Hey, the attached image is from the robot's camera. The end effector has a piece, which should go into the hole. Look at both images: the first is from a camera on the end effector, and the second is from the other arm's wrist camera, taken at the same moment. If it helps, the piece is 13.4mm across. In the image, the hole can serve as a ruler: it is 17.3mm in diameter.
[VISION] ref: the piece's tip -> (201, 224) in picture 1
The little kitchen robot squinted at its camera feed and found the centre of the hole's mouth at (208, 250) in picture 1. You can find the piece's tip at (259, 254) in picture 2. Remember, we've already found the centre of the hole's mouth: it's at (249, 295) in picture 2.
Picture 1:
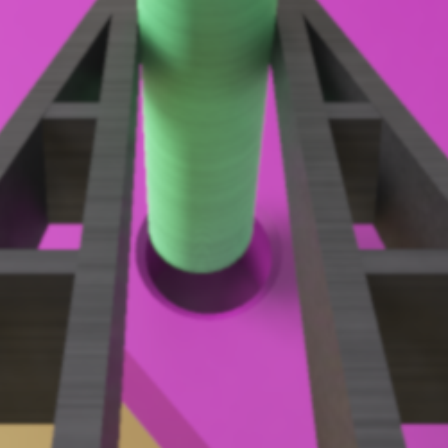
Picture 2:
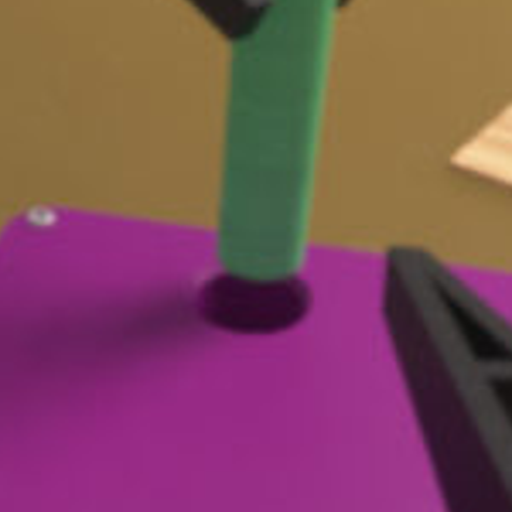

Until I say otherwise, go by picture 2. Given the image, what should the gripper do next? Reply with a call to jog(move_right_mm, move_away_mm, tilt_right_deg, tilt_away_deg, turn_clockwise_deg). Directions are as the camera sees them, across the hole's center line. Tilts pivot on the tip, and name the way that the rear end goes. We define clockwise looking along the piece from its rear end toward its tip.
jog(-0.9, -0.6, 0, 0, 0)
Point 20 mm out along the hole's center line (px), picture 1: (211, 180)
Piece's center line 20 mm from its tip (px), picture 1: (203, 149)
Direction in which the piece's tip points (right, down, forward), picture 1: [0.00, 0.56, 0.83]
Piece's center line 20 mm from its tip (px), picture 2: (270, 139)
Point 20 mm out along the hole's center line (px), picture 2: (259, 186)
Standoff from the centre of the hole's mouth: 7.6 mm
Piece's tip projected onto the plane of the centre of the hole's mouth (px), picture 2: (255, 293)
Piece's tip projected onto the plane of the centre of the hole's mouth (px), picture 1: (200, 248)
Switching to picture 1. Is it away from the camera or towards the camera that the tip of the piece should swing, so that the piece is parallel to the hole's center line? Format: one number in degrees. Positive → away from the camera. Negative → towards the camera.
0
